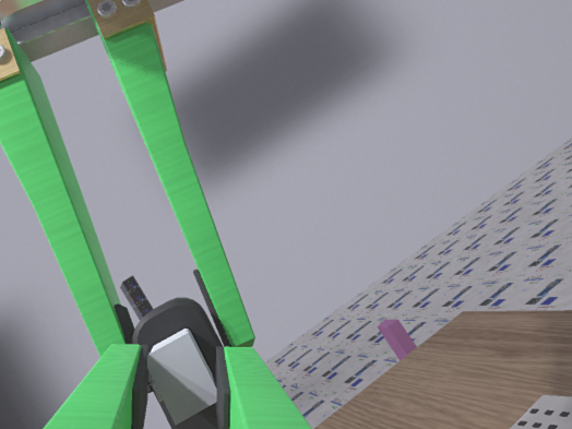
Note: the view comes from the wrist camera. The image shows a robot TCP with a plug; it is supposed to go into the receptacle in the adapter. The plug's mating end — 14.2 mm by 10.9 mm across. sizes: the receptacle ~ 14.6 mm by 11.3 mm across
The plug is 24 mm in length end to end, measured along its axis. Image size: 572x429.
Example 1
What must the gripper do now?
It's lined up and straight, so push it straight in.

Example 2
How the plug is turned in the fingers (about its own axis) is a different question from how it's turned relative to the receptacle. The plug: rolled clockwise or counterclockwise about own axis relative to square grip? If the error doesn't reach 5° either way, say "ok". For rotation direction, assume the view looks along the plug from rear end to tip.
counterclockwise
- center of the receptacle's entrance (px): [182, 362]
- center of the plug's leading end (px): [182, 362]
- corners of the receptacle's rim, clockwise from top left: [150, 346], [189, 325], [215, 377], [176, 400]
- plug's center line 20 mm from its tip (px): [181, 375]

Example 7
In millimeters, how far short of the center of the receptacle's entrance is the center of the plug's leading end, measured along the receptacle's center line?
Hard to tell when looking along the axis: about 0 to 5 mm. A look from the side would settle it.
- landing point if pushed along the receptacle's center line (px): [182, 362]
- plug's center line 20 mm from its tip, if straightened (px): [181, 375]
